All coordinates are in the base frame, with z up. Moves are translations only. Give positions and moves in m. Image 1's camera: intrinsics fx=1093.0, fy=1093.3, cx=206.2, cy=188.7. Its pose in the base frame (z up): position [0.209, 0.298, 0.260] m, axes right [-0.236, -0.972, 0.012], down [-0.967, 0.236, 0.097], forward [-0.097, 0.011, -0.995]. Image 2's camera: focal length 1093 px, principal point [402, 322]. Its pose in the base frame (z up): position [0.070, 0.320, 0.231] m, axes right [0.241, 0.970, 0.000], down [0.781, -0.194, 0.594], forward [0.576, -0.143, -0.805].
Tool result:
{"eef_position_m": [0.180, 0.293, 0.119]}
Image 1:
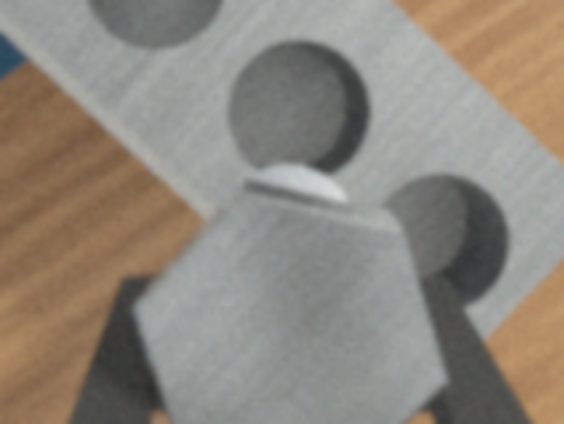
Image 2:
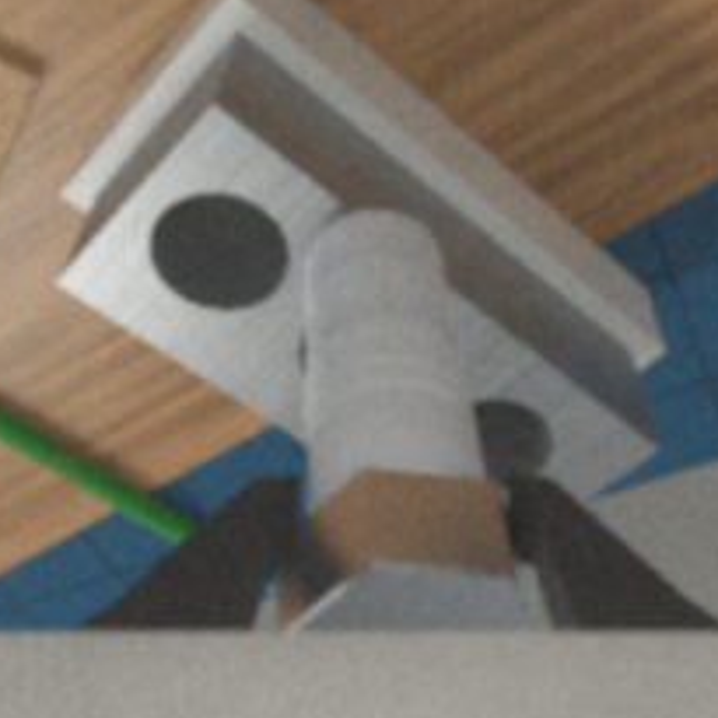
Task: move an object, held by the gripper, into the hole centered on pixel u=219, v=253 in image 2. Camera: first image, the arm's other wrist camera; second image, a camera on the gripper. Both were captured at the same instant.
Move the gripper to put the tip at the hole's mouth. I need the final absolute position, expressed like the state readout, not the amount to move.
[0.171, 0.266, 0.117]
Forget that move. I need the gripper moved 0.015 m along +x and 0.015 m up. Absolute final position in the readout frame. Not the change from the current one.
[0.195, 0.293, 0.134]
